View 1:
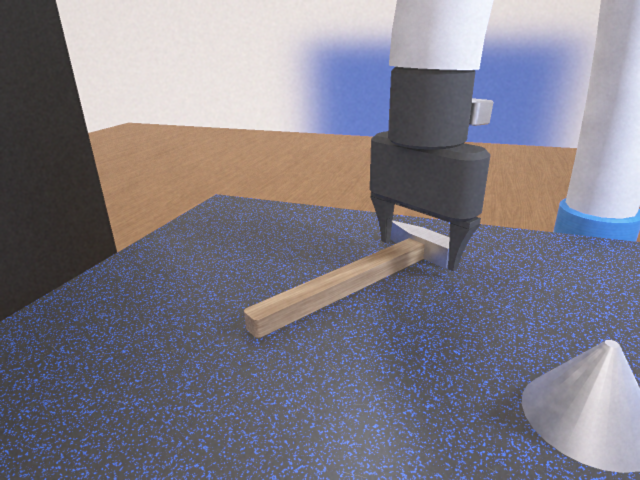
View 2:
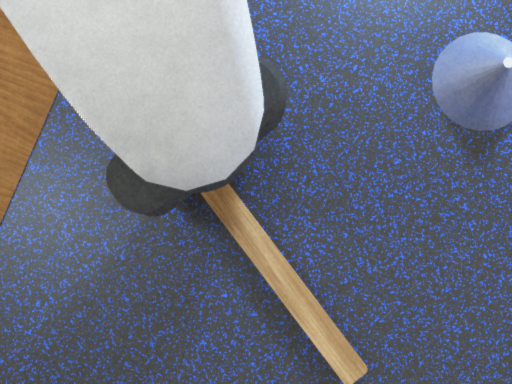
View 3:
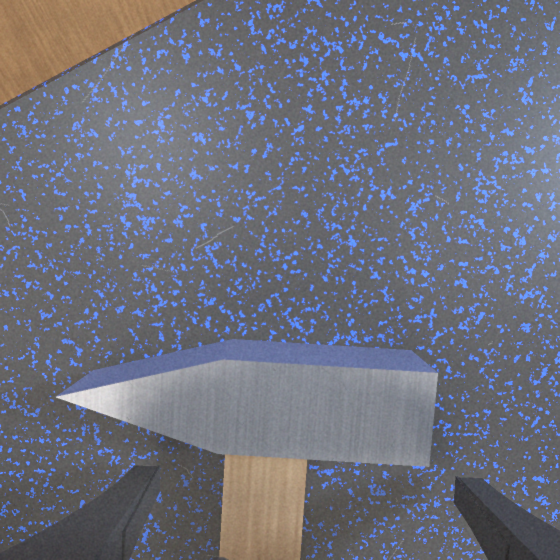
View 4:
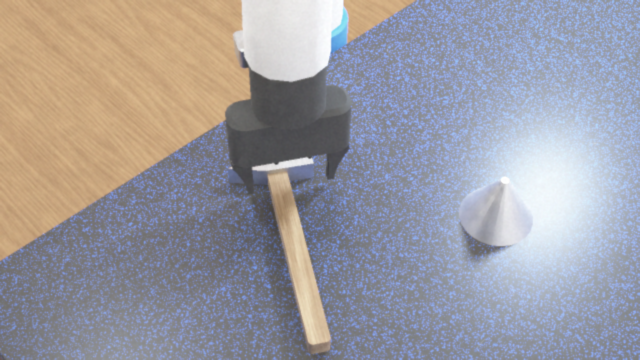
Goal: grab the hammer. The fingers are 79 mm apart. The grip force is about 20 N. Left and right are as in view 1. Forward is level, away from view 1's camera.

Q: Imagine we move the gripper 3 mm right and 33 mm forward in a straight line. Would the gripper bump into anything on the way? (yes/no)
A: yes
